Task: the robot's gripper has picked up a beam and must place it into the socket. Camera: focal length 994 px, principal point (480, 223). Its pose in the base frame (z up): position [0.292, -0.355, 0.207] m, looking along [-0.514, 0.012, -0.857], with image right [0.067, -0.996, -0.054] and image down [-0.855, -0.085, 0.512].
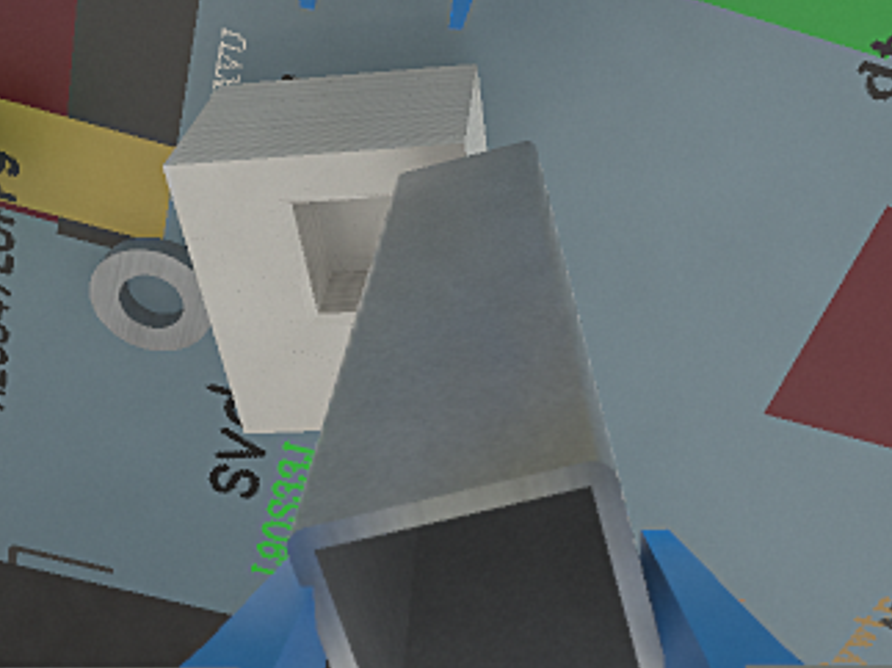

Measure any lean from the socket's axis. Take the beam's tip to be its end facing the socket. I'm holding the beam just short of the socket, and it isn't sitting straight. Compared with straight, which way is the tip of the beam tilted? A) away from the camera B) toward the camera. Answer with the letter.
A
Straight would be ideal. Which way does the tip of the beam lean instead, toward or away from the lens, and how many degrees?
Away from the lens, 14°
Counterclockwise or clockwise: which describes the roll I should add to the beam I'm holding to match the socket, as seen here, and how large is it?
Clockwise, 9°.
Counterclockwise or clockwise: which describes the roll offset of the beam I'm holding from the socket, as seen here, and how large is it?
Counterclockwise, 9°.
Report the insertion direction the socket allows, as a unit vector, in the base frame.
[0.00, 0.00, -1.00]
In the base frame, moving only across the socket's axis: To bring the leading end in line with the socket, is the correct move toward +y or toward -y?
+y
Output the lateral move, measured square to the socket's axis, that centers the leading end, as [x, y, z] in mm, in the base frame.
[-19.4, 25.5, 0.0]
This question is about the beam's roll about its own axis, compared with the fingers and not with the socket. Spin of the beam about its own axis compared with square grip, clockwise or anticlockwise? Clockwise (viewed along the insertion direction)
anticlockwise
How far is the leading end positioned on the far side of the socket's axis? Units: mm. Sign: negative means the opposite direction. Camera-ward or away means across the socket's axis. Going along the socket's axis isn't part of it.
-22.4
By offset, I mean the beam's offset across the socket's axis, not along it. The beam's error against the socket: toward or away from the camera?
Toward
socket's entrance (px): (368, 261)
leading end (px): (482, 224)
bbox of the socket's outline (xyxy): [289, 198, 443, 318]
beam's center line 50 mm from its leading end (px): (483, 318)
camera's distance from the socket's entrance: 23.0 cm
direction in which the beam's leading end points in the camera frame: [0.00, -0.30, 0.95]
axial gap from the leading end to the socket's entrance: 11.6 mm
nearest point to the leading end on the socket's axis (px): (360, 289)
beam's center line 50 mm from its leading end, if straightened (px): (466, 378)
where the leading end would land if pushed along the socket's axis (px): (484, 197)
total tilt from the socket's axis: 14 degrees
